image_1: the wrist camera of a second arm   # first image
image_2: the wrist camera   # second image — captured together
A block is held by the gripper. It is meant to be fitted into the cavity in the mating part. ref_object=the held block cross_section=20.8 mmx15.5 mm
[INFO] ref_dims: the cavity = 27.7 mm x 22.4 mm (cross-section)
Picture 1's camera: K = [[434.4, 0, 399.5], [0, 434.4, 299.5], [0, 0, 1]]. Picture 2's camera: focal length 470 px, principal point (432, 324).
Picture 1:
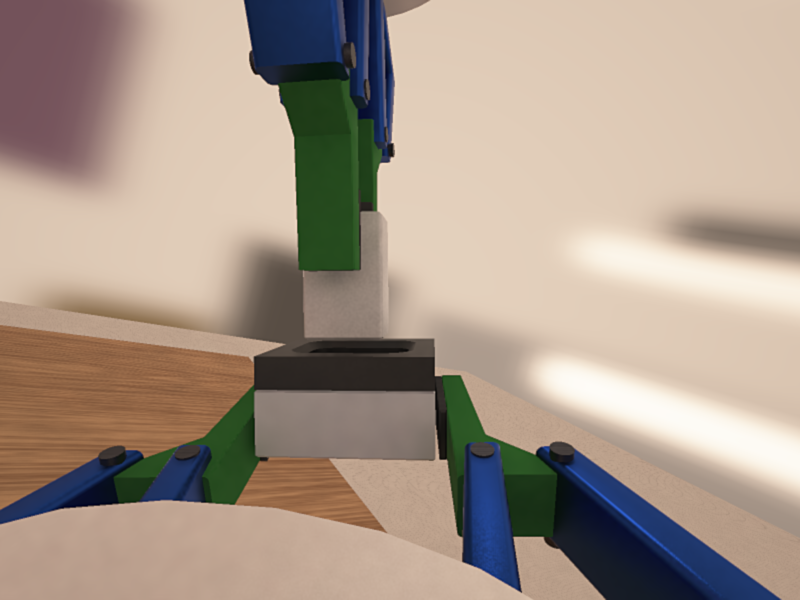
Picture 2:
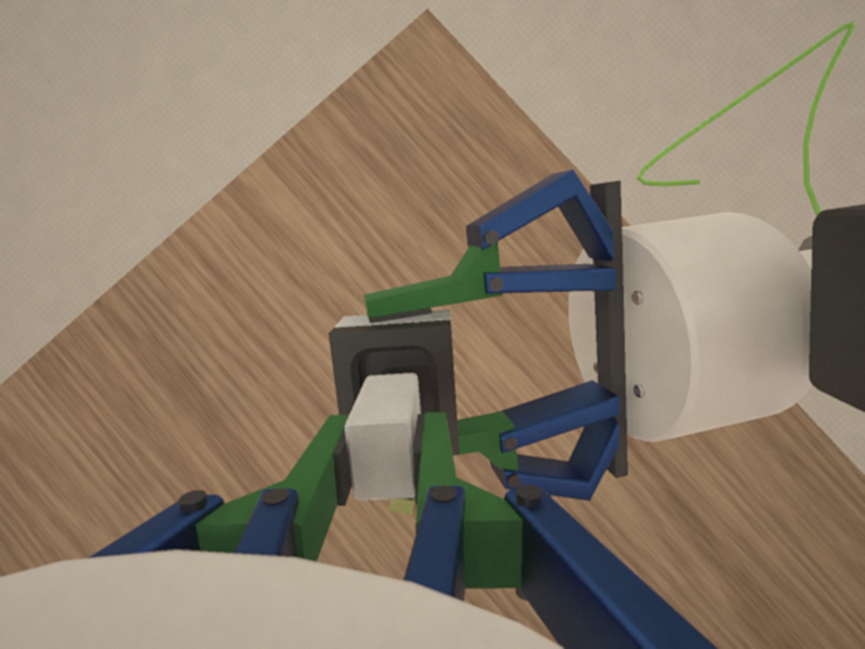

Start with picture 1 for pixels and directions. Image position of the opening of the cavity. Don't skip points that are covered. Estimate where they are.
(356, 346)
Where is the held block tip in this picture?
(348, 336)
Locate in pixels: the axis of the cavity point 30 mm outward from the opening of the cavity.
(355, 235)
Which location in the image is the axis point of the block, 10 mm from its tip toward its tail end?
(348, 300)
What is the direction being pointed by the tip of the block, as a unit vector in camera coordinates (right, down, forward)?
[0.01, 1.00, 0.03]
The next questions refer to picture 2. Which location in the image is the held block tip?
(394, 406)
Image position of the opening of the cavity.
(395, 395)
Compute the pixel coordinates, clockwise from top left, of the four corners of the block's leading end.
(368, 377), (414, 374), (420, 434), (374, 436)
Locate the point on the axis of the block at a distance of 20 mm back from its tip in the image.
(387, 436)
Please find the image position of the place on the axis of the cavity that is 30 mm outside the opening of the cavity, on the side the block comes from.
(384, 442)
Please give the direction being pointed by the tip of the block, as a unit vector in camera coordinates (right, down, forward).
[0.02, -0.23, 0.97]
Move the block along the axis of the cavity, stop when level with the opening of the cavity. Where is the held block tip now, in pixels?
(395, 403)
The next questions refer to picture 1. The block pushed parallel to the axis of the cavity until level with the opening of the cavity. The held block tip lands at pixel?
(348, 345)
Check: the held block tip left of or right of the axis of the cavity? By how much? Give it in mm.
2.3 mm left
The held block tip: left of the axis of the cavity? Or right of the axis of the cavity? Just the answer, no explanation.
Left
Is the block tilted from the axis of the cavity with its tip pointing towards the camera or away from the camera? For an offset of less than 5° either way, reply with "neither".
neither
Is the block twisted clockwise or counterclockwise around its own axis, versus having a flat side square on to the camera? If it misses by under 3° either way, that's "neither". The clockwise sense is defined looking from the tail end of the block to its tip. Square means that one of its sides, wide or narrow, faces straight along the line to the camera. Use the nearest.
Clockwise
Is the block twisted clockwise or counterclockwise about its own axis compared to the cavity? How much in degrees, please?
0°
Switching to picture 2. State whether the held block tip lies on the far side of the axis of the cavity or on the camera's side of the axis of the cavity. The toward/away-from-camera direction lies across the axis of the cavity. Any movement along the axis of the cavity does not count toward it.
Far side
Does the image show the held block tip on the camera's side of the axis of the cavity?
No
